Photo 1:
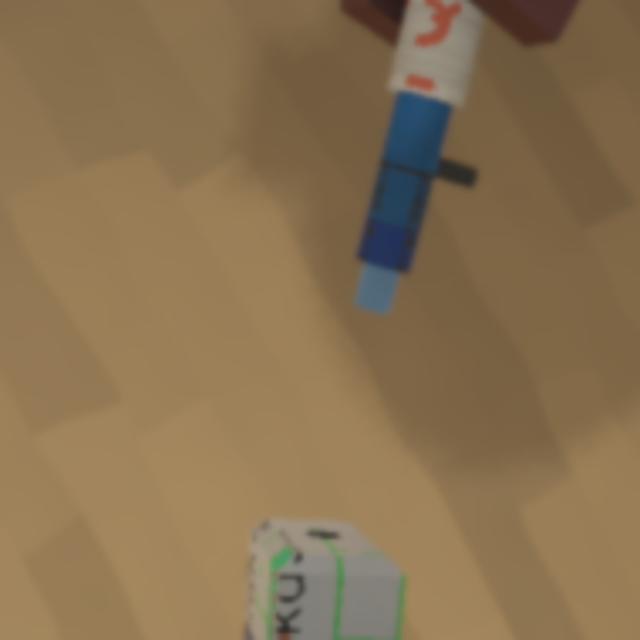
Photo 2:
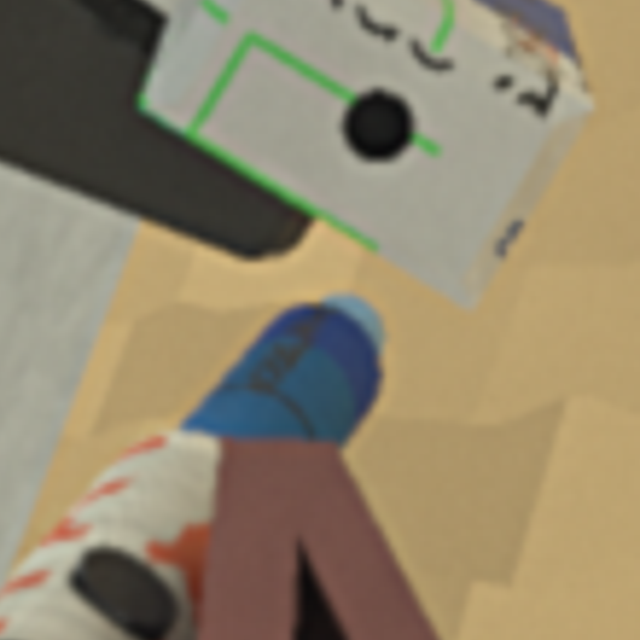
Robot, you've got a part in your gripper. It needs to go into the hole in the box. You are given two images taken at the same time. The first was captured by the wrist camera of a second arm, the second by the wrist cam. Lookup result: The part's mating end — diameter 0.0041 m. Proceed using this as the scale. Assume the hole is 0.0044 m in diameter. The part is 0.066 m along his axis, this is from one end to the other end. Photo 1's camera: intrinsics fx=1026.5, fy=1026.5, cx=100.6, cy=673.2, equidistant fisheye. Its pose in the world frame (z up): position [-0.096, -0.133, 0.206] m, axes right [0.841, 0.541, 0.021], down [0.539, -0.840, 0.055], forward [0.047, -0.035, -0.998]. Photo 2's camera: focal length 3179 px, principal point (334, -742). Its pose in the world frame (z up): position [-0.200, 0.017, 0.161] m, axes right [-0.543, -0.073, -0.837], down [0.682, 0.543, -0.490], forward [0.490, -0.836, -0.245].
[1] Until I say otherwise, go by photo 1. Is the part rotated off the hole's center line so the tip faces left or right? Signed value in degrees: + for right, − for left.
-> -12
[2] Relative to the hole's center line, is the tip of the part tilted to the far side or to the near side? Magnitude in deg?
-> Far side, 8°
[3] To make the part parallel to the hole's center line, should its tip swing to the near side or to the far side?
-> Near side
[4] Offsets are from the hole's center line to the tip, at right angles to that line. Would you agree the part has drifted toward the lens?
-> No
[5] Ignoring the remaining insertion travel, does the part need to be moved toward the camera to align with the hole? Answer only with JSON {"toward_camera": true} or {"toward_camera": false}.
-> {"toward_camera": true}
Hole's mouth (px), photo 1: (323, 534)
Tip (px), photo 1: (371, 308)
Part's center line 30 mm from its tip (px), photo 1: (434, 57)
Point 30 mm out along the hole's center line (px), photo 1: (336, 274)
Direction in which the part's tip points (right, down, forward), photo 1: [-0.19, 0.85, 0.50]
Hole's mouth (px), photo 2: (378, 126)
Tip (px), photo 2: (347, 333)
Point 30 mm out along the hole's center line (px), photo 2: (376, 265)
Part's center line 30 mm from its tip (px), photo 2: (151, 579)
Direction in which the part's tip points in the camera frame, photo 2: [0.27, -0.01, 0.96]
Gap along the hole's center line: 26.4 mm
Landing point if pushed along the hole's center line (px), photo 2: (352, 200)
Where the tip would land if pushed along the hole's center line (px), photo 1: (358, 534)
